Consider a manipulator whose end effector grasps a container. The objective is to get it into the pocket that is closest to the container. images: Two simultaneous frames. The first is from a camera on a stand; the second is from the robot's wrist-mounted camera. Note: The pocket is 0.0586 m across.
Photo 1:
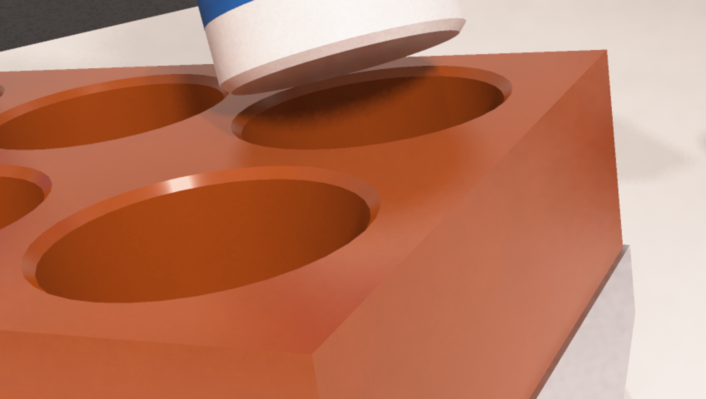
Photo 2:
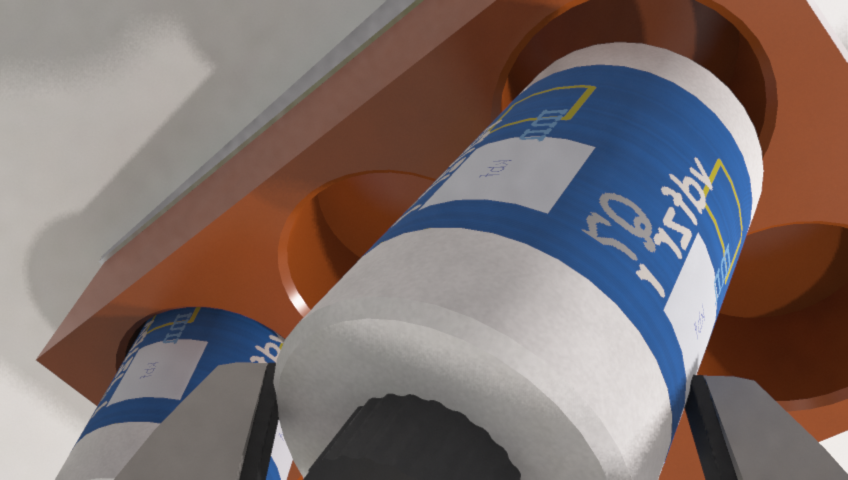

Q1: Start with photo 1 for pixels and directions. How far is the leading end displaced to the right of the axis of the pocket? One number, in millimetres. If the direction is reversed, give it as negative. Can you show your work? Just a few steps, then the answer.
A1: Leading end at [345, 63], pocket at [370, 103]
Gap along the axis ≈ 10.2 mm
Pushed straight in, it lands at [352, 108]
Its miss has a component of 18.9 px left
Scale that way ≈ 4.54 px/mm
Offset = 18.9 / 4.54 = 4.2 mm
=> -4.2

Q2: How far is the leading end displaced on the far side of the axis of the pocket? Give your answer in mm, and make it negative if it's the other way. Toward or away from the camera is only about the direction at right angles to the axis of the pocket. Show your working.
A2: Photo 1: leading end at [345, 63], pocket at [370, 103]
Photo 2: leading end at [630, 161], pocket at [630, 121]
Let g be the gap along the axis, d the offset away from photo 1's camera, and s the offset to the right in photo 1
s ≈ -4.2 mm
In photo 1 it looks 9.4 mm out along the axis: 0.97 g + 0.26 d = 9.4
In photo 2 it looks -1.1 mm across the axis (right is positive): -0.8 d + 0.6 s = -1.1
Solving: g = 10.2 mm, d = -1.8 mm
=> -1.8

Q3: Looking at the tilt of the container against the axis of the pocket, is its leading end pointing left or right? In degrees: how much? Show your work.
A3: Leading end at [345, 63]
10 mm back along its center line: [333, 19]
If it were straight, that would be at [338, 18]
The difference has a component of 5.3 px left
At about 4.63 px/mm, that's 5.3 / 4.63 = 1.1 mm
Its tail end leans asin(1.1 / 10) = 6° that way, so its leading end points right
=> right, 6°

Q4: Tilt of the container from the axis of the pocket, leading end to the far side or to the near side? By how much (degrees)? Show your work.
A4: If it were straight, the container would be seen about 77° from end-on
It's seen about 96° from end-on
Its tail end leans 96 - 77 = 19° to the far side, so its leading end points to the near side
=> near side, 19°

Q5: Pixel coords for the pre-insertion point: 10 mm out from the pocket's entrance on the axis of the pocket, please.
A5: [364, 60]

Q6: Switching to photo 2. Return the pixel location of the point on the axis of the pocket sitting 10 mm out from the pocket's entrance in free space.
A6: [633, 143]

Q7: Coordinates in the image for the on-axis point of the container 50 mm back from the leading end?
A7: [552, 285]

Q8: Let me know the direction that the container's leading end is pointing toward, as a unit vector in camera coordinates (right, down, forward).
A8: [0.45, -0.50, 0.74]

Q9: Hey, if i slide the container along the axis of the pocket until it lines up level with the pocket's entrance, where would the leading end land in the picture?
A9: [627, 139]

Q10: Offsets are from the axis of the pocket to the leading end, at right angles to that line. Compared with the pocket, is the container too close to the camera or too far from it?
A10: Too far

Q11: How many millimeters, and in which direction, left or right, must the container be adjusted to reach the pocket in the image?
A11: 1.1 mm, right
